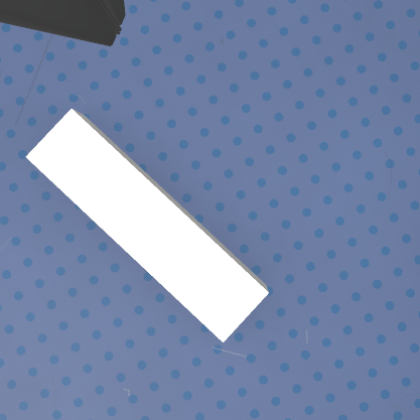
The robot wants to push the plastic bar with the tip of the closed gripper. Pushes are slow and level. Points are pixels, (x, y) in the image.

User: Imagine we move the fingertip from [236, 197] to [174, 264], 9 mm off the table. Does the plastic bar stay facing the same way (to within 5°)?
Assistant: No.
